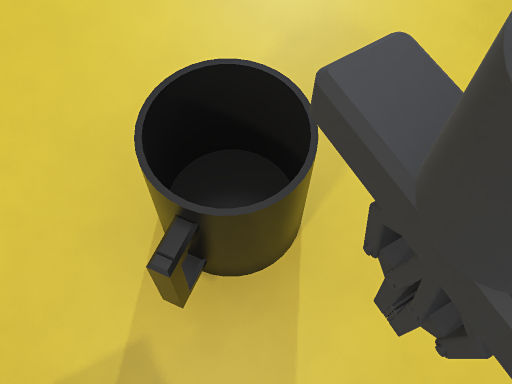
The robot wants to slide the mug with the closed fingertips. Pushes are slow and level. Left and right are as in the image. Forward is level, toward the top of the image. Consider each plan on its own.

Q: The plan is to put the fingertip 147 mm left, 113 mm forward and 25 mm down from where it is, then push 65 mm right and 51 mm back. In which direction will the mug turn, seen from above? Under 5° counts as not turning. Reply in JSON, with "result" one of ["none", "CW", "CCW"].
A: {"result": "CCW"}

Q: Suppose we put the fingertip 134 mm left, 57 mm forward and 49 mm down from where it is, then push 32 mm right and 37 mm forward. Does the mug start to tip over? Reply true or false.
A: false
